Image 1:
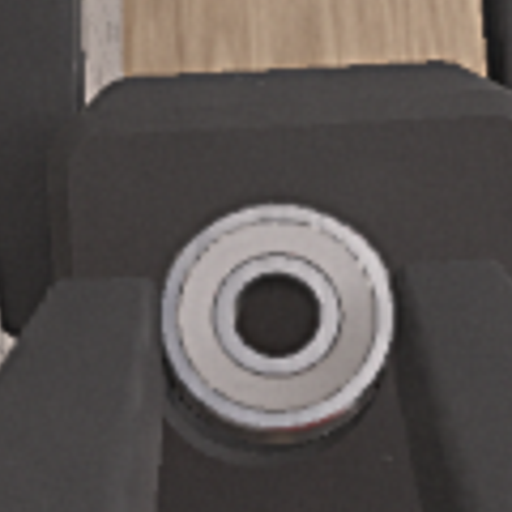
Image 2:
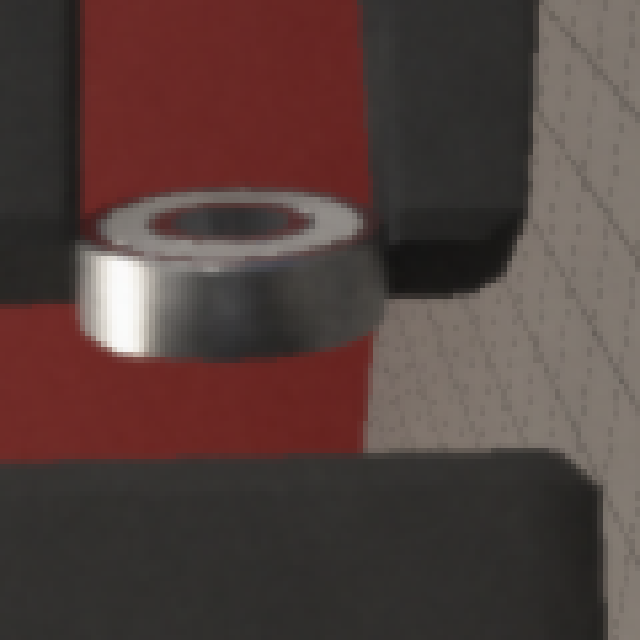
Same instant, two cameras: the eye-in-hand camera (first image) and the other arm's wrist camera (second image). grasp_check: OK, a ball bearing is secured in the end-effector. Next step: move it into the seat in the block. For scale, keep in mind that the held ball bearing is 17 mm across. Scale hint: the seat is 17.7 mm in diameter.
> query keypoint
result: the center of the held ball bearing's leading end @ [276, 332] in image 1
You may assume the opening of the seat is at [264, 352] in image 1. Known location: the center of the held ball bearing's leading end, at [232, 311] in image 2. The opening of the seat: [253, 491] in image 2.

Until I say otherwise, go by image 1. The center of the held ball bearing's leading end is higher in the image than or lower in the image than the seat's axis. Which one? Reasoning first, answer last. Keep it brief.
Leading end at [276, 332], seat at [264, 352]
Gap along the axis ≈ 9.6 mm
Pushed straight in, it lands at [274, 304]
Its miss has a component of 48.1 px toward the top of the picture
Scale that way ≈ 12.07 px/mm
Offset = 48.1 / 12.07 = 4.0 mm
Answer: higher

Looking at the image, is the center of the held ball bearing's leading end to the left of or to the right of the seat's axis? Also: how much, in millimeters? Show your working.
Leading end at [276, 332], seat at [264, 352]
Gap along the axis ≈ 9.6 mm
Pushed straight in, it lands at [274, 304]
Its miss has a component of 10.4 px to the right
Scale that way ≈ 12.53 px/mm
Offset = 10.4 / 12.53 = 0.8 mm
Answer: 0.8 mm right

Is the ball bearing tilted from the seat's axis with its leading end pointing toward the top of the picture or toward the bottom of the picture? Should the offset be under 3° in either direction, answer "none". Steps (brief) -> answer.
Leading end at [276, 332]
10 mm back along its center line: [277, 296]
If it were straight, that would be at [279, 366]
The difference has a component of 66.1 px toward the top of the picture
At about 14.14 px/mm, that's 66.1 / 14.14 = 4.7 mm
Its rear end leans asin(4.7 / 10) = 28° that way, so its leading end points toward the bottom of the picture
Answer: down
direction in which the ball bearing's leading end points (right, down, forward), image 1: [0.01, 0.48, 0.87]
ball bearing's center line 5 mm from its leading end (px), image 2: [230, 224]
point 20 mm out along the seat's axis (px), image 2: [243, 148]
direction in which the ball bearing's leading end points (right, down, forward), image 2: [0.02, 0.94, 0.33]
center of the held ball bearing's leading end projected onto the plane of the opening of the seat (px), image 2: [236, 485]

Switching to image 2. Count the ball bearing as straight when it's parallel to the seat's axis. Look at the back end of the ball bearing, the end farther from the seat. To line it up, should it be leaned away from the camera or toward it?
Away
